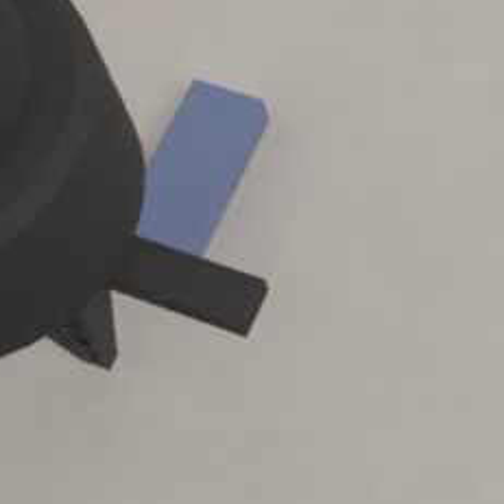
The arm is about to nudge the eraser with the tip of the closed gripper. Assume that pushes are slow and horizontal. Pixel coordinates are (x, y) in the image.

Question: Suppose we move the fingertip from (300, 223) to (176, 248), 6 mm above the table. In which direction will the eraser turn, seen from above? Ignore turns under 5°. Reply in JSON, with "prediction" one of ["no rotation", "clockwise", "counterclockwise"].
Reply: {"prediction": "clockwise"}
